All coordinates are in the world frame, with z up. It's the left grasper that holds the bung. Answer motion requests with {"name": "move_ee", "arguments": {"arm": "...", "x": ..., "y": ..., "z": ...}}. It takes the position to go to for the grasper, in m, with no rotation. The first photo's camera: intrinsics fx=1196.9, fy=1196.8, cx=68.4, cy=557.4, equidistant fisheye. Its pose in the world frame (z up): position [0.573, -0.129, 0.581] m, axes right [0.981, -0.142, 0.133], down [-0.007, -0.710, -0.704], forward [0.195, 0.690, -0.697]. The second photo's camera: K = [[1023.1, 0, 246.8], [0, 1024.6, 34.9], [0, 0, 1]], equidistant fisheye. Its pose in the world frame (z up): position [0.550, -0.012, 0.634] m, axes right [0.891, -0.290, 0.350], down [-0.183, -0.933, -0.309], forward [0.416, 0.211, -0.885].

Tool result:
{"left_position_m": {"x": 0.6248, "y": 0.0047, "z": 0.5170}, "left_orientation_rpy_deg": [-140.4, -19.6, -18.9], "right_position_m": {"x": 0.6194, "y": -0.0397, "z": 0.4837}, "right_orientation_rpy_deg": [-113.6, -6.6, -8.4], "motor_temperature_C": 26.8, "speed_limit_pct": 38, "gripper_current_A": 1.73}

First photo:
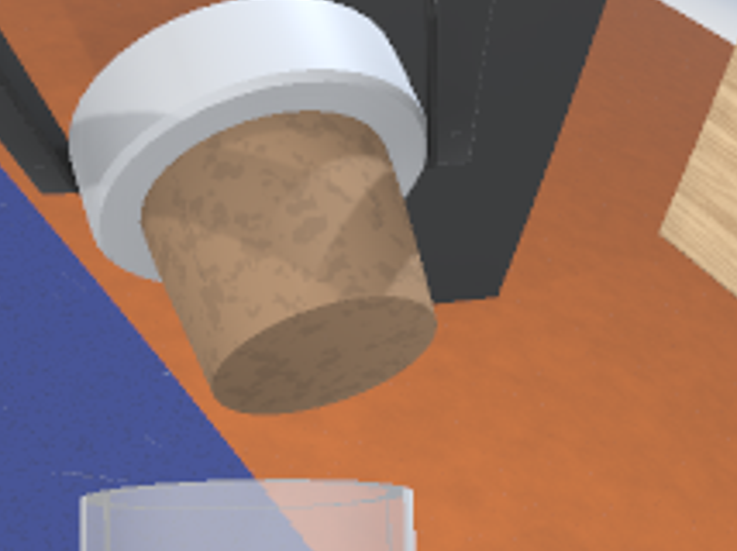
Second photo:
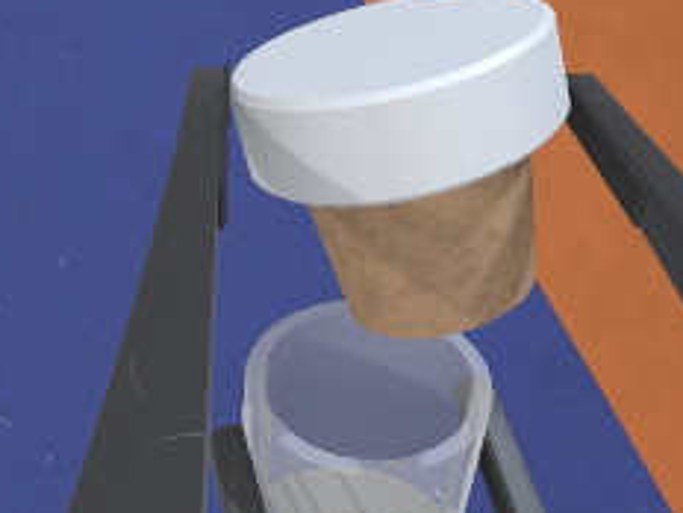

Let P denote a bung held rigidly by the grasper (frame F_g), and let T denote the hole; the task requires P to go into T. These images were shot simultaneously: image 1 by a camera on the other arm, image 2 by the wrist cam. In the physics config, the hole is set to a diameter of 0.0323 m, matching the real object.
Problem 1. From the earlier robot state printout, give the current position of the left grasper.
{"x": 0.6248, "y": 0.0047, "z": 0.5170}
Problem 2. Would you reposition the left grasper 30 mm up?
{"name": "move_ee", "arguments": {"arm": "left", "x": 0.6248, "y": 0.0047, "z": 0.5470}}
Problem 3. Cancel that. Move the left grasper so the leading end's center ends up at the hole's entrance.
{"name": "move_ee", "arguments": {"arm": "left", "x": 0.6149, "y": -0.0063, "z": 0.5053}}
